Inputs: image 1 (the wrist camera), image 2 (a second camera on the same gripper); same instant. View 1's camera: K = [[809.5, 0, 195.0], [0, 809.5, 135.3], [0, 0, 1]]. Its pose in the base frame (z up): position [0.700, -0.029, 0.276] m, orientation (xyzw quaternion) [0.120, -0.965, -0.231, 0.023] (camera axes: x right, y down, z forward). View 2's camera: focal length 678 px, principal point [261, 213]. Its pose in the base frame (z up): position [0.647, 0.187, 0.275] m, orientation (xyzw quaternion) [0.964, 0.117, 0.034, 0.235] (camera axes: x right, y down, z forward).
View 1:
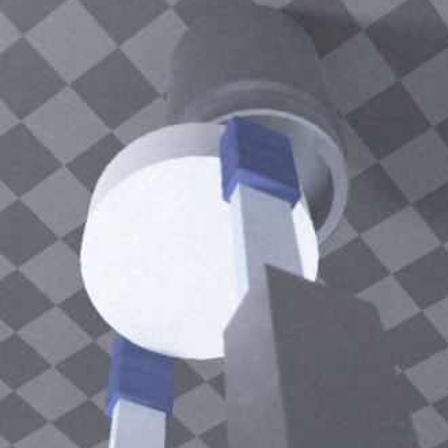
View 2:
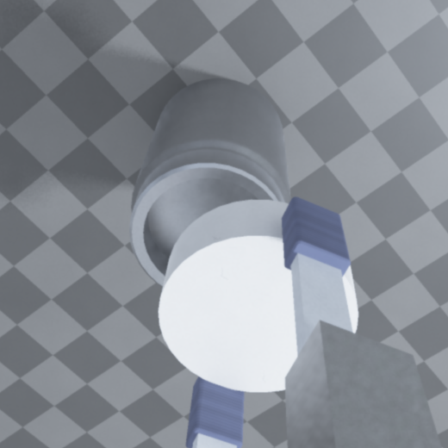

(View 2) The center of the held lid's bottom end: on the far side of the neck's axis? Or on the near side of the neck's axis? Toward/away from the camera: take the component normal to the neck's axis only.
far side
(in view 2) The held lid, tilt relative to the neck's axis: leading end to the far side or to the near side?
near side
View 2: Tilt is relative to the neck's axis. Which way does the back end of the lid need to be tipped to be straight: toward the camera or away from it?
The back end needs to be tipped toward the camera.
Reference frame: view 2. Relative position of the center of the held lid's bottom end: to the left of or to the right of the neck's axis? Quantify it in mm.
right, 16.2 mm
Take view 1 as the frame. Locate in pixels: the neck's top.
[257, 195]
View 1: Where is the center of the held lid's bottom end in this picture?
[198, 221]
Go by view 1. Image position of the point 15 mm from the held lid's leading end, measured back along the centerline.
[199, 254]
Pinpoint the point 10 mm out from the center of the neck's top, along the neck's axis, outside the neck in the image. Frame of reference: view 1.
[259, 214]
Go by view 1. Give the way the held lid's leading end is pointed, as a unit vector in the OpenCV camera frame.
[-0.01, -0.40, 0.91]
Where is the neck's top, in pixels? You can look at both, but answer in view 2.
[208, 237]
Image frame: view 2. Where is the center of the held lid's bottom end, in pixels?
[259, 278]
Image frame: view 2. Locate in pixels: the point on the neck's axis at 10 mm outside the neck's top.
[206, 253]
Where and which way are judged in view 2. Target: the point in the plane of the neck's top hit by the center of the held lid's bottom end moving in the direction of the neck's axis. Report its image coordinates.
[258, 246]
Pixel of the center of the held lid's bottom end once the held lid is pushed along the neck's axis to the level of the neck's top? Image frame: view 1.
[199, 183]
